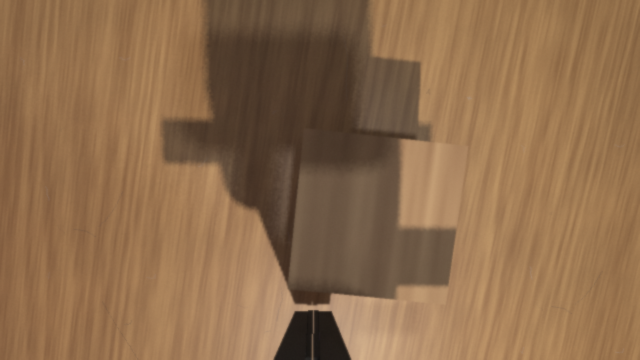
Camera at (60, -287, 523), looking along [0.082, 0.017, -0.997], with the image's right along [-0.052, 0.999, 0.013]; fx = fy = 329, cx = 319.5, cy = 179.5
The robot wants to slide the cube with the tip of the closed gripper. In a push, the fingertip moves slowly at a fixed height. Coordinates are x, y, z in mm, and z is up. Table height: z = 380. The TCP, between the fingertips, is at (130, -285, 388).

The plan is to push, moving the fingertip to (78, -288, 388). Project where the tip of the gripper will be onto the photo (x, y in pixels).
(311, 196)

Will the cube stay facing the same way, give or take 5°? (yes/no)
no
